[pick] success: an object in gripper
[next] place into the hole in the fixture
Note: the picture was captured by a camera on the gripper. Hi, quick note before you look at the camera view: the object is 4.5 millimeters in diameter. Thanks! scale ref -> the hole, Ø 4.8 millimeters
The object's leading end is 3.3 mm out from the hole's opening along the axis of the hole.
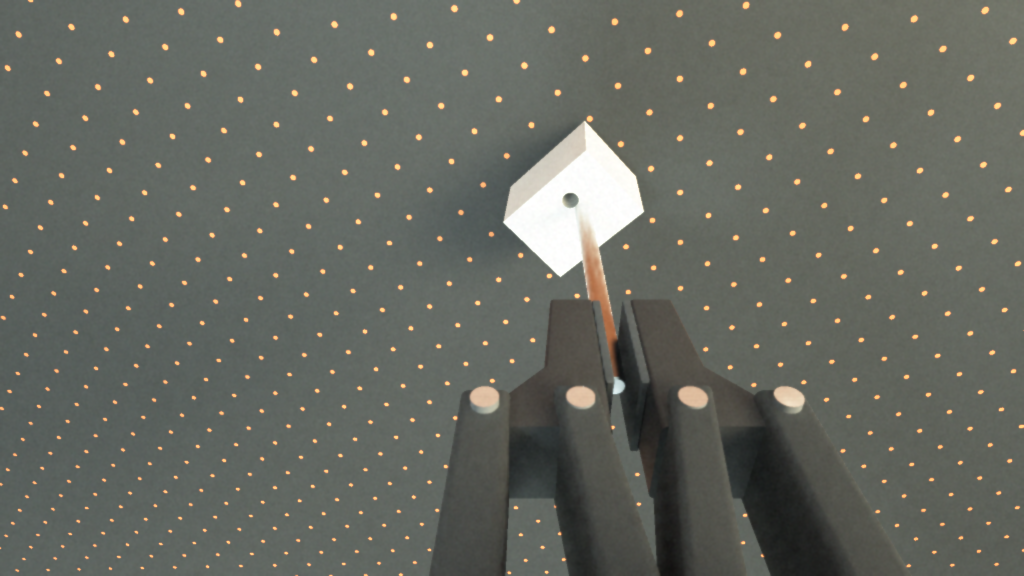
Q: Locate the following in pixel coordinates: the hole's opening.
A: [570, 200]
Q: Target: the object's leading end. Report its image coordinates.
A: [582, 209]
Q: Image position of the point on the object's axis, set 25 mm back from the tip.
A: [591, 257]
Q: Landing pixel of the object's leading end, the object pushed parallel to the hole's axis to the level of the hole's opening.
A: [582, 204]
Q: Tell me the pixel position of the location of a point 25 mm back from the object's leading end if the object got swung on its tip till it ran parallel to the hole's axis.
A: [584, 251]
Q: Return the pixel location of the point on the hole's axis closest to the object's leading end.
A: [570, 205]
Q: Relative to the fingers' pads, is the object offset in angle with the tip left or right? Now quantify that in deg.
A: 0.0 degrees
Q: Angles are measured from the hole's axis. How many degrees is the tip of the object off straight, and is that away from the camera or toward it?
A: 4.6°, toward the camera
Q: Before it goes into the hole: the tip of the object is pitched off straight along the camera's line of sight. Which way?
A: Toward the lens
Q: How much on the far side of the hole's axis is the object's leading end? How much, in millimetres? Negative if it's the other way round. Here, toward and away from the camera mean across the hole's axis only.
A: 1
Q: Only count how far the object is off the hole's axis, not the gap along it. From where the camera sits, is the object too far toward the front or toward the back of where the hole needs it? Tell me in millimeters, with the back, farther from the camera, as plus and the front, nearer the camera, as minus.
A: +1 mm
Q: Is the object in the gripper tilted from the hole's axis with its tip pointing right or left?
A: Left
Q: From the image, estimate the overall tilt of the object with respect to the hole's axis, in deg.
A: 6.1
